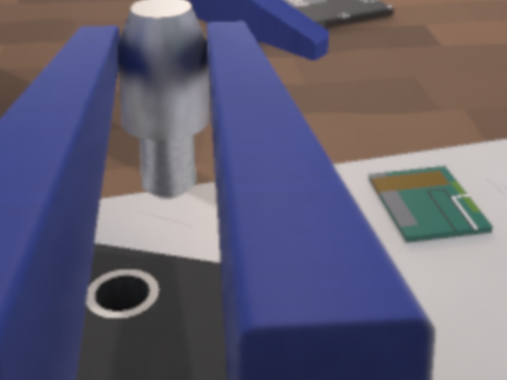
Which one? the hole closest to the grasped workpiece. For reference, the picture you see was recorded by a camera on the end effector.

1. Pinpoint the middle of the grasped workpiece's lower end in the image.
[168, 188]
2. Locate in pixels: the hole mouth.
[122, 292]
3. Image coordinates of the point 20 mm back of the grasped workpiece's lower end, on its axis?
[164, 88]
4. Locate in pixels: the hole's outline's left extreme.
[94, 296]
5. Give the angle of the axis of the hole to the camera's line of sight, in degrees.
52
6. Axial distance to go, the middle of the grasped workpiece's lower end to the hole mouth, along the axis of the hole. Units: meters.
0.0213 m
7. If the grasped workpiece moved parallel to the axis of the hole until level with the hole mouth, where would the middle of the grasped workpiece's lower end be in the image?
[174, 287]
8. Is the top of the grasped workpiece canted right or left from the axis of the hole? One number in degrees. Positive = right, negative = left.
1
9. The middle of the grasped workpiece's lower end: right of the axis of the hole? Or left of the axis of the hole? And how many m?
0.0098 m right
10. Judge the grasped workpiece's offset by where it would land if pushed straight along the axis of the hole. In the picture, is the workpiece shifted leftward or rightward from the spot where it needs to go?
It's shifted rightward.
